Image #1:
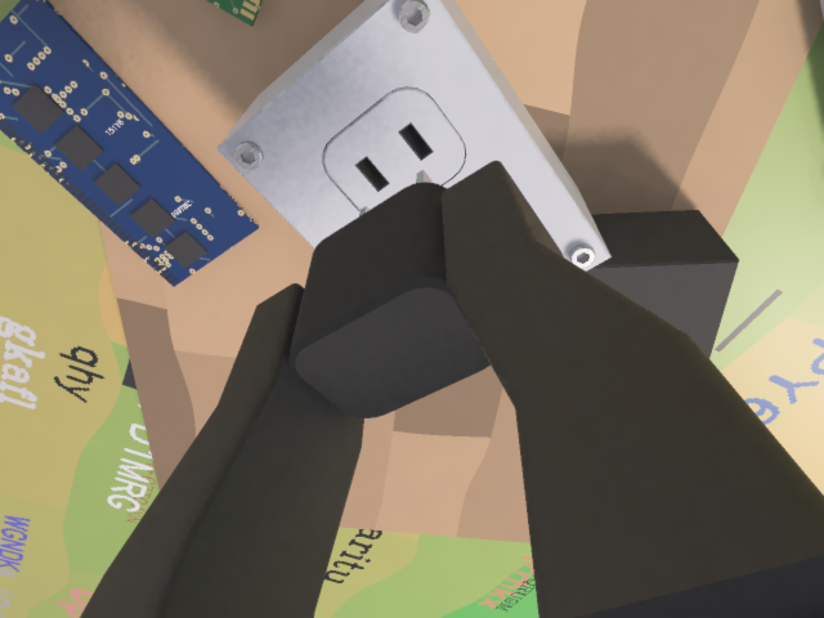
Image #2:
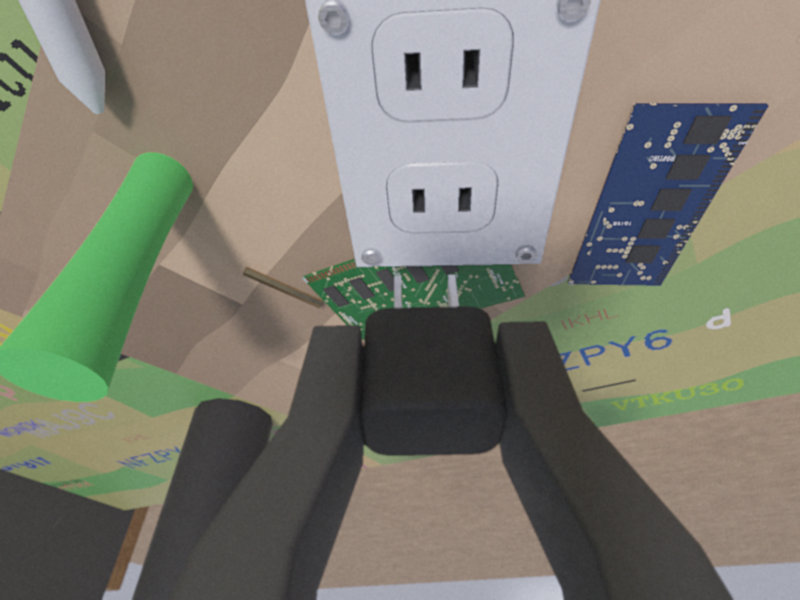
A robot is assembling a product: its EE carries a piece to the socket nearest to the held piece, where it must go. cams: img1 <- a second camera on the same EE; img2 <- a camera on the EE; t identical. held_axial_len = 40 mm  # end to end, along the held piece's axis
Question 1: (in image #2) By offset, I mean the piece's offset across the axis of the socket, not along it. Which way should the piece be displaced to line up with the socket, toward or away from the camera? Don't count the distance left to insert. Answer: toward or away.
toward
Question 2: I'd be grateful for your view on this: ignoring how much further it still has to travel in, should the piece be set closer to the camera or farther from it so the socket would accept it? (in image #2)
closer
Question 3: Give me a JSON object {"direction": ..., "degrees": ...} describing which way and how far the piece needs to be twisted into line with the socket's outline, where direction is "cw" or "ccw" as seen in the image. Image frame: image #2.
{"direction": "ccw", "degrees": 2.1}
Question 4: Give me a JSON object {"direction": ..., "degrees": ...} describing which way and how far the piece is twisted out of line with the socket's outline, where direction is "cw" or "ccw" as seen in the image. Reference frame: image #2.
{"direction": "cw", "degrees": 2.1}
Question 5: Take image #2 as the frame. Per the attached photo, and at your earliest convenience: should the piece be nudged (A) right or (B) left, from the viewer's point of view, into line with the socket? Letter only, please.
A
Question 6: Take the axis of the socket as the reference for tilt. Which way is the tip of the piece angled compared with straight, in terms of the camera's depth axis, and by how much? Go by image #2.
Away from the camera, 4.7°
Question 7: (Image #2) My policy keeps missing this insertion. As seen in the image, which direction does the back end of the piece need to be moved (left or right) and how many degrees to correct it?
Left, 2.8 degrees
